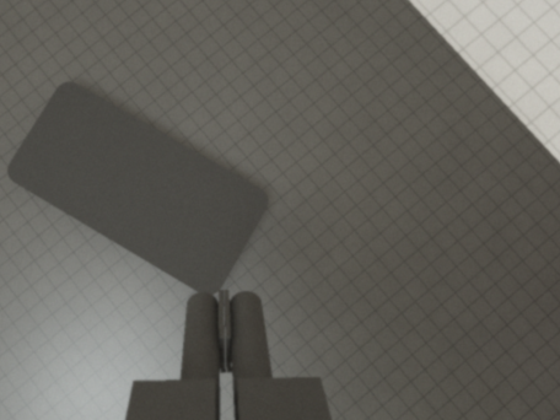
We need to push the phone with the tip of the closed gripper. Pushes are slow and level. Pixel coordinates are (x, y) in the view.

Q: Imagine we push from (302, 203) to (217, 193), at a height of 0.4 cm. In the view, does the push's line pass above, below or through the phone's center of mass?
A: Through it

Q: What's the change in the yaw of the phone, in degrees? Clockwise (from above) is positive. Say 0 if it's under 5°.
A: 0
